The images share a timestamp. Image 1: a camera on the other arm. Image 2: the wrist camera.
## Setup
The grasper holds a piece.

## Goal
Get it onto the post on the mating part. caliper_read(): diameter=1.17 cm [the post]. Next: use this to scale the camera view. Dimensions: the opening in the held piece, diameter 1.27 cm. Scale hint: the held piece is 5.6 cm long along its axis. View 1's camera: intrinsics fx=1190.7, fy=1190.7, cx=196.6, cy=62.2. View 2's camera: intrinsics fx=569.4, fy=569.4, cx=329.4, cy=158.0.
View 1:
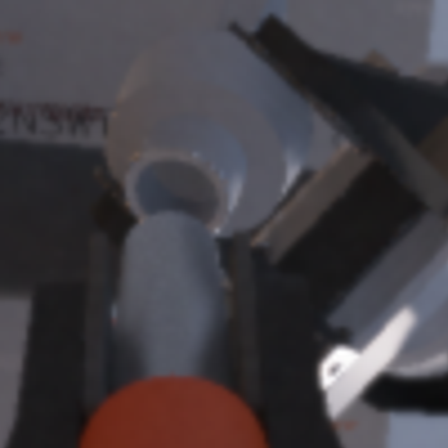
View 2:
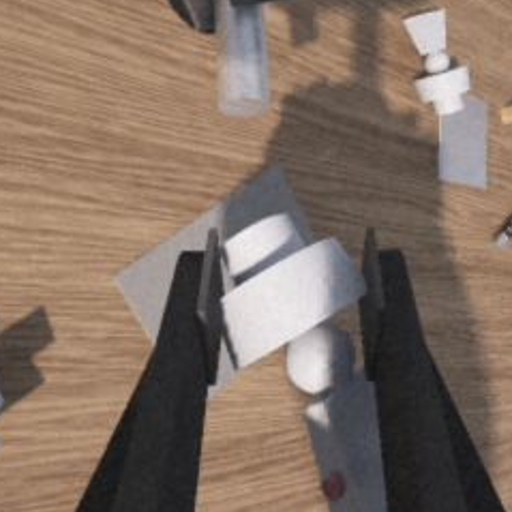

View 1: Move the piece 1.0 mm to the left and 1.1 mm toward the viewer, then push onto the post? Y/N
No. Tilt the piece's back end 17.0° to the left and 17.7° away from the viewer, pivoting on its leading end. Then make that move, and guide it straight on.
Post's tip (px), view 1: [170, 257]
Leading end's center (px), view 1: [176, 196]
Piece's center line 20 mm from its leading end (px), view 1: [211, 126]
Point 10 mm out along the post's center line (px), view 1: [169, 231]
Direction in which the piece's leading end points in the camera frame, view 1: [-0.26, 0.46, -0.85]
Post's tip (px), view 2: [245, 107]
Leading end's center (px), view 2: [252, 232]
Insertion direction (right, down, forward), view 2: [-0.10, -0.96, 0.26]
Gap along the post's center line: 28.6 mm
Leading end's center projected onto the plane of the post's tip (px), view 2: [244, 105]
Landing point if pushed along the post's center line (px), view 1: [179, 266]
